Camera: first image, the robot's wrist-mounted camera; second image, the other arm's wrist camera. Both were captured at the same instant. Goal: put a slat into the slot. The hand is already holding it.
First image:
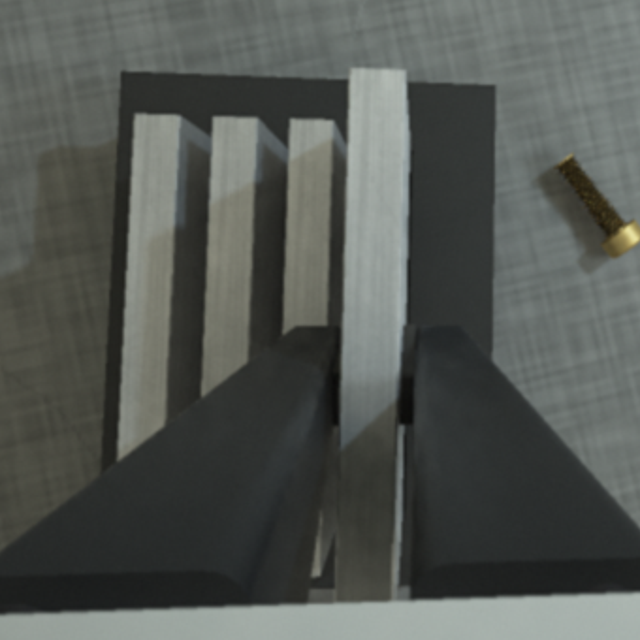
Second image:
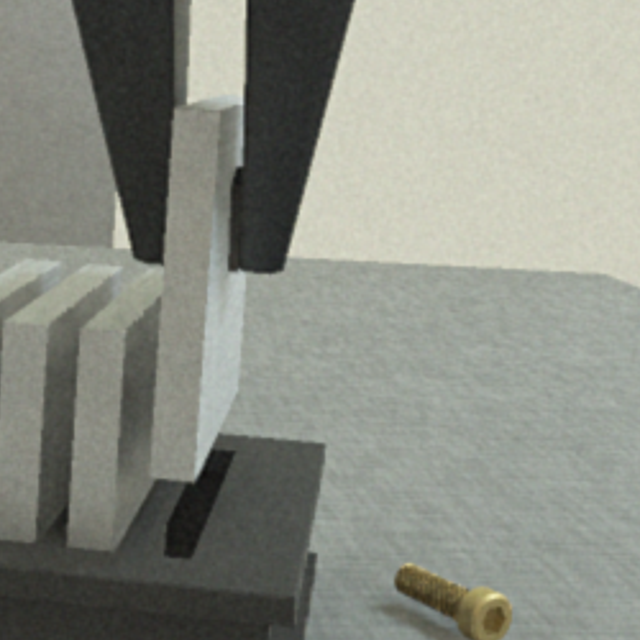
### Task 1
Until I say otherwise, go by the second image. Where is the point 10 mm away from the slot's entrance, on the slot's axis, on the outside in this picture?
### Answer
[197, 436]
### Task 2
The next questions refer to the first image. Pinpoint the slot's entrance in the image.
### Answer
[388, 331]
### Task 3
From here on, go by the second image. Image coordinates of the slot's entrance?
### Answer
[193, 496]
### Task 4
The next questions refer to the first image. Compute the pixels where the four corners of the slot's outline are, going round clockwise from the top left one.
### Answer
[372, 149], [412, 150], [404, 520], [362, 521]
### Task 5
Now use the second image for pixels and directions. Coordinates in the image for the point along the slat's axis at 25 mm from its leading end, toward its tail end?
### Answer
[209, 278]
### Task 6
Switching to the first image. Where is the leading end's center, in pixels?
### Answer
[386, 332]
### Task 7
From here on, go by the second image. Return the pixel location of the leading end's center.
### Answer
[198, 430]
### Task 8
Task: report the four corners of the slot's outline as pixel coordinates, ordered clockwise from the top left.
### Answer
[194, 446], [236, 450], [191, 559], [139, 554]
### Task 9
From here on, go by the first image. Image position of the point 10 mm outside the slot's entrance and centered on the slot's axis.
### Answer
[386, 334]
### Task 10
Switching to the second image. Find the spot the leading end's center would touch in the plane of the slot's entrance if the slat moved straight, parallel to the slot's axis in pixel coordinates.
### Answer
[194, 496]
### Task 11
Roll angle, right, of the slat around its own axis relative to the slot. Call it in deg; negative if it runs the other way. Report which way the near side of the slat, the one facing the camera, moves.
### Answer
0
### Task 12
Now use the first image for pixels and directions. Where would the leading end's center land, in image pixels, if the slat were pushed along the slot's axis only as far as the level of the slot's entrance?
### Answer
[388, 329]
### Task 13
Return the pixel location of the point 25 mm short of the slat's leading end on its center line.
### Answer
[380, 342]
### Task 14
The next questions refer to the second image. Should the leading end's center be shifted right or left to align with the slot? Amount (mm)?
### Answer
0.1 mm left
